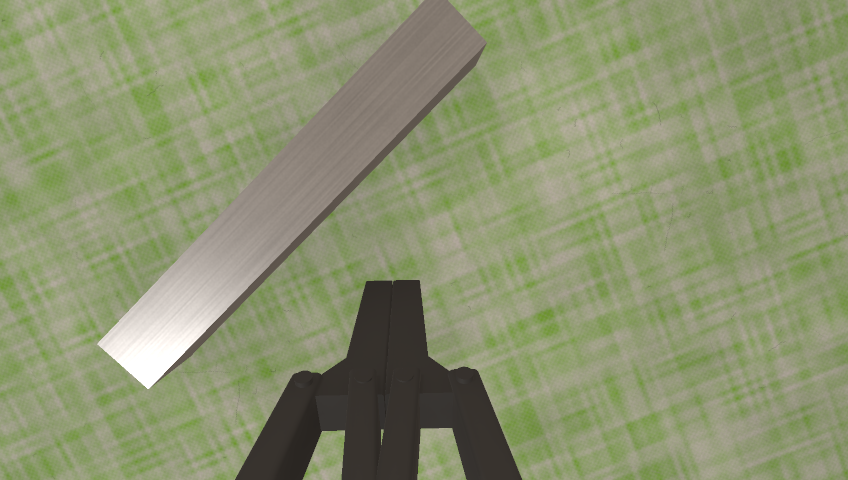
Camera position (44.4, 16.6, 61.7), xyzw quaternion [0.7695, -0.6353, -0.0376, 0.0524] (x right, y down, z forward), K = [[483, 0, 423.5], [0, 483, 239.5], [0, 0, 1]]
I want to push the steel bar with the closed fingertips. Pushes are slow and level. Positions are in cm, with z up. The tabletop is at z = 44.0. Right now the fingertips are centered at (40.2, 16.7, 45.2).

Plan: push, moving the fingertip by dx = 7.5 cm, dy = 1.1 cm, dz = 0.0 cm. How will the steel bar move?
It slides, and turns counterclockwise by about 15° (seen from above).

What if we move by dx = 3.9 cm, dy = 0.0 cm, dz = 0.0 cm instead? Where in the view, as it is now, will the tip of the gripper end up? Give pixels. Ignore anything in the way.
(414, 184)

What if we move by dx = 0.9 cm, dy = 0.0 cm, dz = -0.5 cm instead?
(398, 269)

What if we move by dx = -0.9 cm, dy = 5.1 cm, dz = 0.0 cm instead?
(244, 292)

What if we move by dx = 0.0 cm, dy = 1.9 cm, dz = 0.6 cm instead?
(337, 289)
